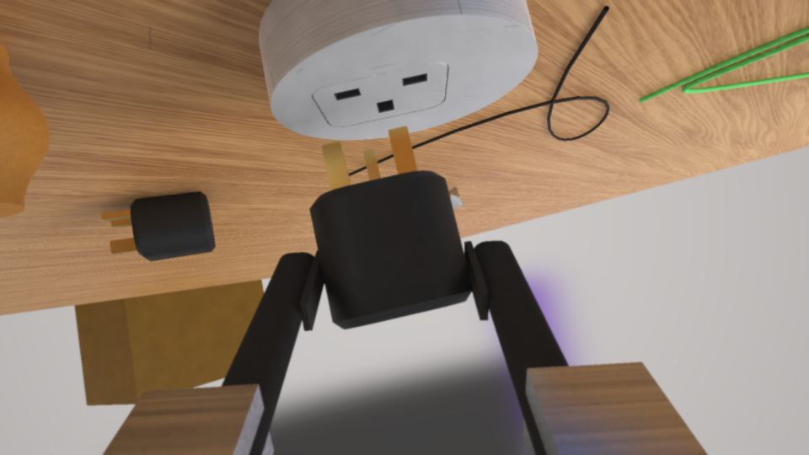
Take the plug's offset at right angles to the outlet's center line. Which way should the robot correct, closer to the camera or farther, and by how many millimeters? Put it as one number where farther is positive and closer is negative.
-4.7 mm
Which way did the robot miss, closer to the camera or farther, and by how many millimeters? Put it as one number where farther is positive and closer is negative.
+4.7 mm
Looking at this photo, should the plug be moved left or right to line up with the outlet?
It should be moved right.
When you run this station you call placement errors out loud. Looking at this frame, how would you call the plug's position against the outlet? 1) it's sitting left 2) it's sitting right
1
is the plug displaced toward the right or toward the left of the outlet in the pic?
toward the left
